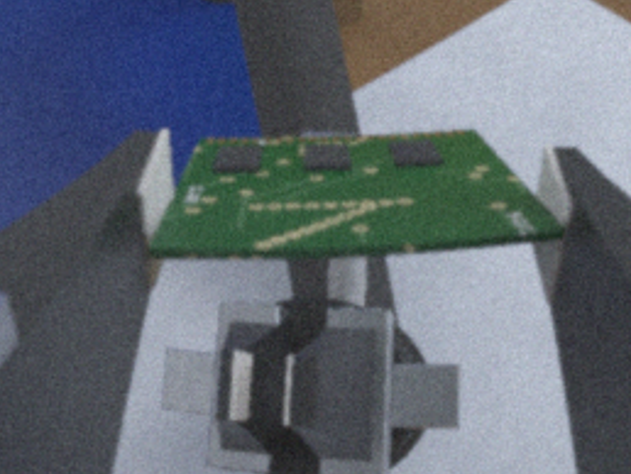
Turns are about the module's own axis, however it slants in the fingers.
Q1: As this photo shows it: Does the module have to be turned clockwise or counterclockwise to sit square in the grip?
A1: clockwise
